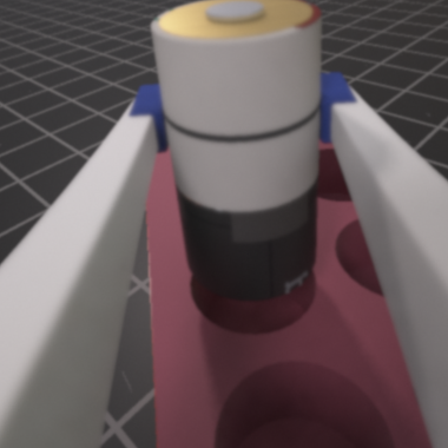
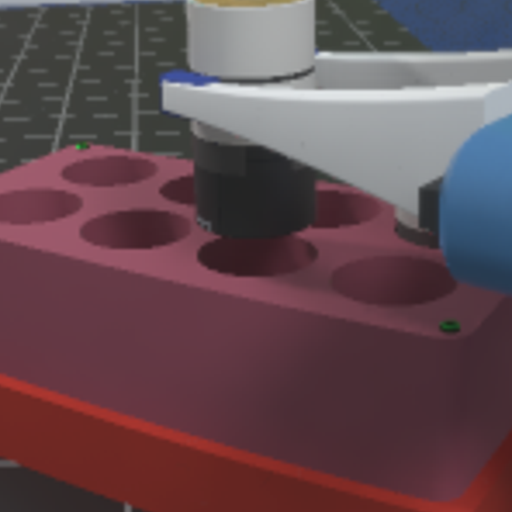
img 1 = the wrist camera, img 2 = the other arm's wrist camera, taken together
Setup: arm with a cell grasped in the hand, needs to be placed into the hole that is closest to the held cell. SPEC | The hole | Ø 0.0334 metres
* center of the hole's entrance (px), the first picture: (252, 279)
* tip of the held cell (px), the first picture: (250, 250)
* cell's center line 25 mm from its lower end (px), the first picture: (245, 168)
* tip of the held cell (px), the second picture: (256, 218)
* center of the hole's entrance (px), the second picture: (257, 253)
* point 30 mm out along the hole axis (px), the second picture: (255, 149)
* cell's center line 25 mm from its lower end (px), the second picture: (254, 129)
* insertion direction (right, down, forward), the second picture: [0.03, 0.98, 0.19]
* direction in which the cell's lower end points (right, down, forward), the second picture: [0.03, 0.98, 0.20]
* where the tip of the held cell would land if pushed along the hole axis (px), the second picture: (257, 253)
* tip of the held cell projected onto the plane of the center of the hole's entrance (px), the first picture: (252, 279)
